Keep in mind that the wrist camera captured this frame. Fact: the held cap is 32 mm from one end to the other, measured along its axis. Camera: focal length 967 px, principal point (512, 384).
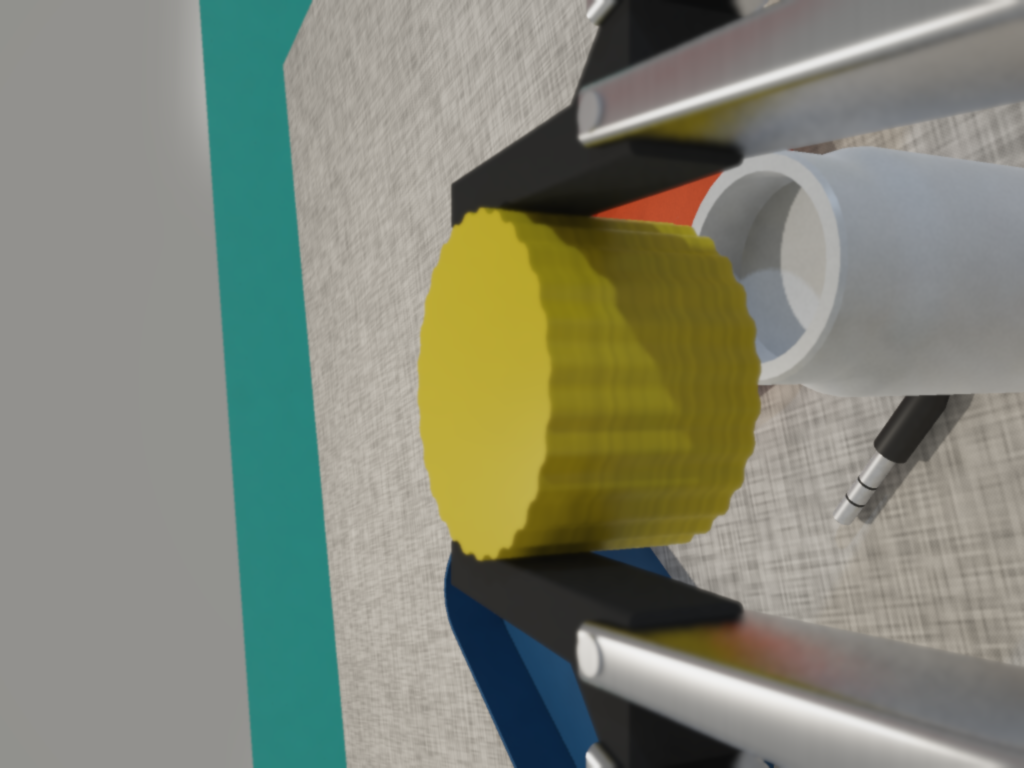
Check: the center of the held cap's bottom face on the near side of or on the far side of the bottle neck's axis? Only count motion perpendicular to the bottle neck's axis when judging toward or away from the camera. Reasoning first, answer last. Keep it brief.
Leading end at (658, 384), bottle neck at (753, 268)
Gap along the axis ≈ 33.4 mm
Pushed straight on, it lands at (814, 381)
Its miss has a component of 64.5 px to the near side
Scale that way ≈ 3.94 px/mm
Offset = 64.5 / 3.94 = 16.4 mm
So: Near side

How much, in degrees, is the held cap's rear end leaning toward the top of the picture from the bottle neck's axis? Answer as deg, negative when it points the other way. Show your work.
Leading end at (658, 384)
30 mm back along its center line: (484, 384)
If it were straight, that would be at (489, 387)
The difference has a component of 2.0 px toward the top of the picture
At about 6.89 px/mm, that's 2.0 / 6.89 = 0.3 mm
Its rear end leans asin(0.3 / 30) = 1° that way, so its leading end points toward the bottom of the picture
So: 1

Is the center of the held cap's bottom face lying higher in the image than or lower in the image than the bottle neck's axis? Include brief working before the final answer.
Leading end at (658, 384), bottle neck at (753, 268)
Gap along the axis ≈ 33.4 mm
Pushed straight on, it lands at (814, 381)
Its miss has a component of 111.8 px toward the bottom of the picture
Scale that way ≈ 5.53 px/mm
Offset = 111.8 / 5.53 = 20.2 mm
So: Lower

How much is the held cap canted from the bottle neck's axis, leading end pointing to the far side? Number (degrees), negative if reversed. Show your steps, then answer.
Leading end at (658, 384)
30 mm back along its center line: (484, 384)
If it were straight, that would be at (489, 387)
The difference has a component of 6.1 px to the far side
At about 3.12 px/mm, that's 6.1 / 3.12 = 2.0 mm
Its rear end leans asin(2.0 / 30) = 4° that way, so its leading end points to the near side
So: -4
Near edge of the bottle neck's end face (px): (839, 263)
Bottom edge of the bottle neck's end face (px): (749, 380)
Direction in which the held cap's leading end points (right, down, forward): [0.91, 0.00, 0.41]
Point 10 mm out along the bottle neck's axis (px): (712, 266)
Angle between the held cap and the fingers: 90 degrees
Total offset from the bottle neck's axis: 26.0 mm
